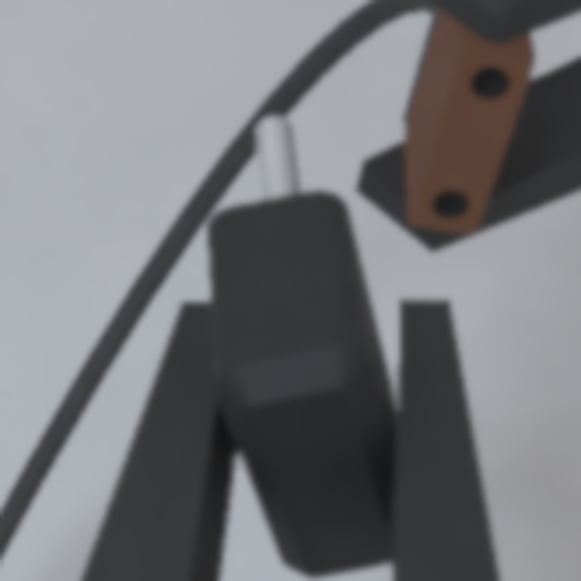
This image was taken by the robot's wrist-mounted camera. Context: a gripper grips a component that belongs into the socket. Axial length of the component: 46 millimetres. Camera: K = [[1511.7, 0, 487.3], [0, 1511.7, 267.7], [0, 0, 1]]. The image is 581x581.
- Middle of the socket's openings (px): (469, 145)
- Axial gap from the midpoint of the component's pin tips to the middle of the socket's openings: 2 mm
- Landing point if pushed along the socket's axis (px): (291, 174)
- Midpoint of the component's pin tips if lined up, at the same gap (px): (471, 157)
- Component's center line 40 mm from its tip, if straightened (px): (281, 432)

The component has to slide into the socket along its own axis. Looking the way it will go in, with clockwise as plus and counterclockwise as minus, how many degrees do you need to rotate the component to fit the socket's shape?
+22°

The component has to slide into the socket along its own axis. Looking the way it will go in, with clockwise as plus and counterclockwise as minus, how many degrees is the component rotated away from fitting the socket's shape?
-22°

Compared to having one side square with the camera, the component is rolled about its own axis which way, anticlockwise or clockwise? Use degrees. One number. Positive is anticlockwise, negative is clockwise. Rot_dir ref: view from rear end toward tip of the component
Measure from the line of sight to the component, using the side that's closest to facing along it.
7

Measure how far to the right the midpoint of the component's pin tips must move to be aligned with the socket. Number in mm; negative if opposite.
22

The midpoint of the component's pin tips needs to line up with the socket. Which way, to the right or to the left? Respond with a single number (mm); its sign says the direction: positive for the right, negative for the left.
22

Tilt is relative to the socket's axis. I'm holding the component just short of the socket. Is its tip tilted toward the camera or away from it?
Toward the camera.

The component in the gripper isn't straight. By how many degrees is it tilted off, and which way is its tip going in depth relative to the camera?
4°, tip toward the camera

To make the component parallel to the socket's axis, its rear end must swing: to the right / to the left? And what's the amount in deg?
Left, 5°

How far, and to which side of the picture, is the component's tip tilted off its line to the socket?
5° to the left

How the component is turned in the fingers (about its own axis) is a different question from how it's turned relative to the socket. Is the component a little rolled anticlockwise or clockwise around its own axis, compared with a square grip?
Anticlockwise

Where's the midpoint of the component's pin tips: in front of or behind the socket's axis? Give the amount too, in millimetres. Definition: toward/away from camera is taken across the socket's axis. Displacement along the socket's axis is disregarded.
Behind, 4 mm

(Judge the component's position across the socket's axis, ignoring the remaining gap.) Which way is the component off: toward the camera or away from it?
Away from the camera, 4 mm.
